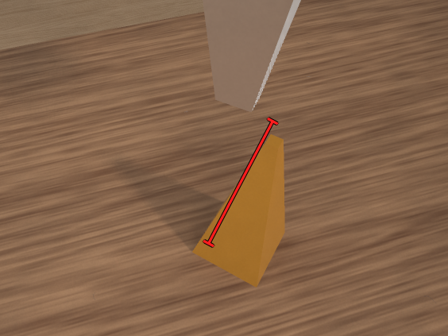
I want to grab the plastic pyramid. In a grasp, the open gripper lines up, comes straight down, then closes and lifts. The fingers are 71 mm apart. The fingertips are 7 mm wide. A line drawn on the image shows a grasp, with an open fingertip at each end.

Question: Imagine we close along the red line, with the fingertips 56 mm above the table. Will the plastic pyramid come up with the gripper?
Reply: Yes
